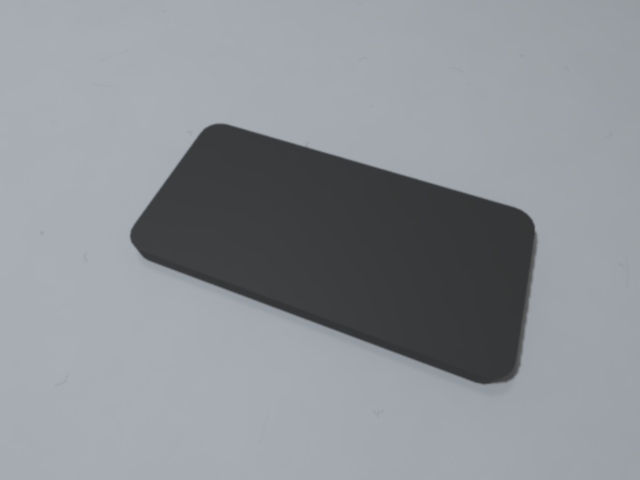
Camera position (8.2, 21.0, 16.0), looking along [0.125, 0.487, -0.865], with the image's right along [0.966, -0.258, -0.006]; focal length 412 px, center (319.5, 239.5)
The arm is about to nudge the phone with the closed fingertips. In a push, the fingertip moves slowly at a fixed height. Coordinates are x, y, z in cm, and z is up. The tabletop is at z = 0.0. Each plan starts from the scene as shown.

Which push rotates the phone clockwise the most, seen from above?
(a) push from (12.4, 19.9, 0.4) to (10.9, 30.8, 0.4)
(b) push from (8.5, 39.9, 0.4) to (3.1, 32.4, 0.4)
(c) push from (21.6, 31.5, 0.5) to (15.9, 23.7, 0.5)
(c)
